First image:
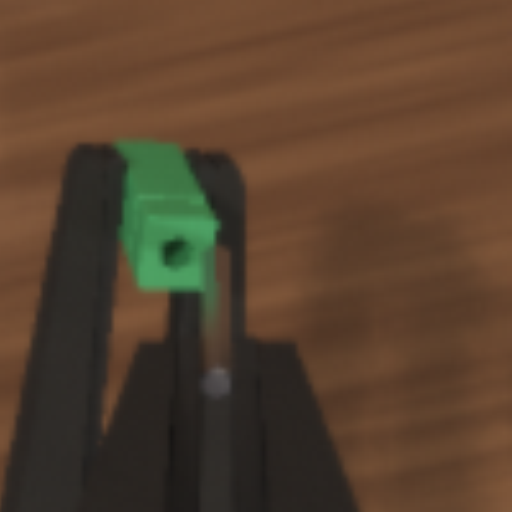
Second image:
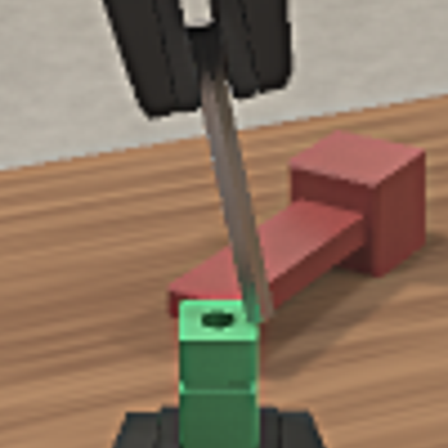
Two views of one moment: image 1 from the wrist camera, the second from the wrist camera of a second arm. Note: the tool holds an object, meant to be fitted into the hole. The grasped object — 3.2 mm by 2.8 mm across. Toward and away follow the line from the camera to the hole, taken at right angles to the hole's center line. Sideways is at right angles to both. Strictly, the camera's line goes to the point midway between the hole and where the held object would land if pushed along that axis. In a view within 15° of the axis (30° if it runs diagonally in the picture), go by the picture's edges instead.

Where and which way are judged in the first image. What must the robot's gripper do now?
Tilt the object's rear end 9° right and 6° to the far side, pivoting on its tip. Turn it 8° clockwise, as seen from its rear end. Move the object 4 mm left and 2 mm to the near side. Then guide it straight in.
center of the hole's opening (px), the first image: x=176, y=253
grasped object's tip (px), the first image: x=216, y=256
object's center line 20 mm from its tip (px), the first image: x=216, y=336
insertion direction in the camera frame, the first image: [-0.18, -0.37, 0.91]
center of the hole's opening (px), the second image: x=218, y=320
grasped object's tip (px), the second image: x=260, y=316
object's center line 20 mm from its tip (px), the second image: x=220, y=127
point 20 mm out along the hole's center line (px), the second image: x=217, y=129
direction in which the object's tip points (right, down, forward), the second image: [0.19, 0.88, 0.43]
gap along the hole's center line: 0 mm
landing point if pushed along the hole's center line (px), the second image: x=260, y=319
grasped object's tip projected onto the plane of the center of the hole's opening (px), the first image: x=215, y=255
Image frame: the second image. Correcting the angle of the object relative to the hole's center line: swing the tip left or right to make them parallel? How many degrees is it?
11° left
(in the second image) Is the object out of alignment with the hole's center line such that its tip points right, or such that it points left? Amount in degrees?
11° right
